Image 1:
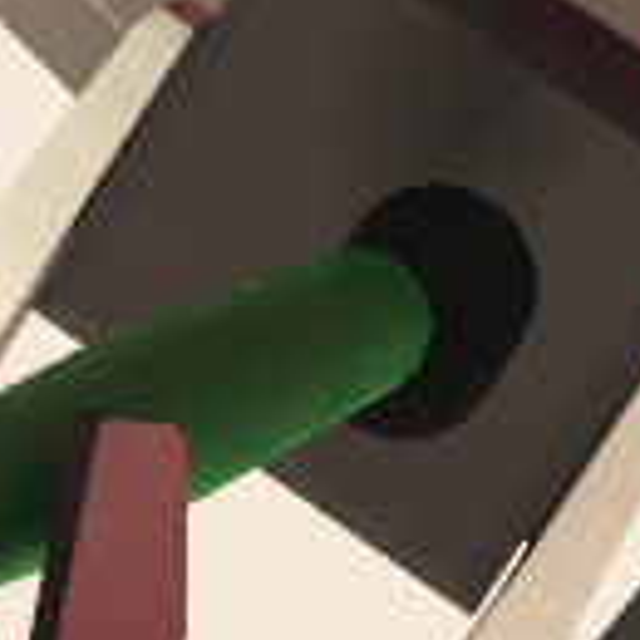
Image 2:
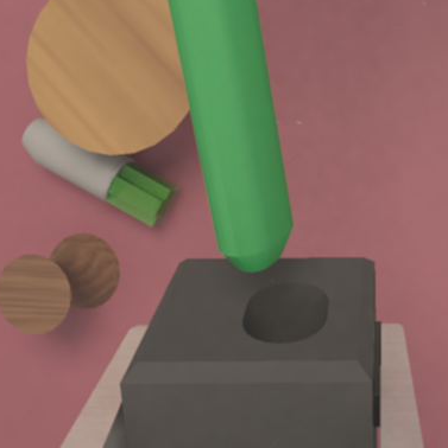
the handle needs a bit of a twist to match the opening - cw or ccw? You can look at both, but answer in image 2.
ccw
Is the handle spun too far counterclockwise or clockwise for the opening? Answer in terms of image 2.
Clockwise
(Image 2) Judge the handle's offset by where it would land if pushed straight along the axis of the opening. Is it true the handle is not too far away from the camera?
Yes
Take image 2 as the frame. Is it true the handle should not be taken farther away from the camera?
No
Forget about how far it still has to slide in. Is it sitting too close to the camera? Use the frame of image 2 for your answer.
Yes
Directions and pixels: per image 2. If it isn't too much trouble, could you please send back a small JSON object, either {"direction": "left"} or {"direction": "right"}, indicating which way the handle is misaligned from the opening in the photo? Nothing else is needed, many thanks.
{"direction": "left"}
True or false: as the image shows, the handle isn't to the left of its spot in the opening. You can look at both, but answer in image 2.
False
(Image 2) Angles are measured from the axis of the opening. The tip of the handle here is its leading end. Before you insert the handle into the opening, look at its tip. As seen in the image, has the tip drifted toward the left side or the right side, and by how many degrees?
The right side, 6 degrees
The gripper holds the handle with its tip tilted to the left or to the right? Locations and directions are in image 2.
The tip is tilted to the right.
